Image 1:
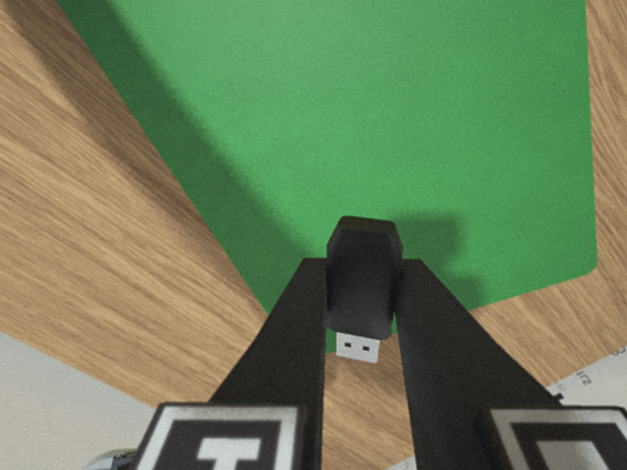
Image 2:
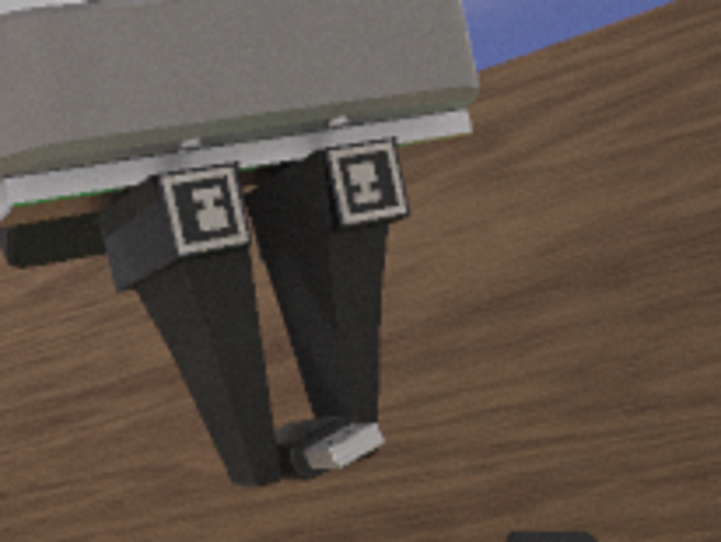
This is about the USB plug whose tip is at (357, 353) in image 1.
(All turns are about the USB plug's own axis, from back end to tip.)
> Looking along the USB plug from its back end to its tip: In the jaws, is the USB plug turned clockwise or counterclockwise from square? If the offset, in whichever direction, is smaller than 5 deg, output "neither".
Clockwise
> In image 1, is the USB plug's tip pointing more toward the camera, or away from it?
Away
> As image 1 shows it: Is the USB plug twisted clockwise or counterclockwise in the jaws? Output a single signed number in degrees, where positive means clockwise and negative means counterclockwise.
13
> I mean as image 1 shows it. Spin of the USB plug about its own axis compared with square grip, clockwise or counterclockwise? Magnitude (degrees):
Clockwise, 13 deg
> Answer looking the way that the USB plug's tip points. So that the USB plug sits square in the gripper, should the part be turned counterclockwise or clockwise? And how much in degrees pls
Counterclockwise, 13 deg
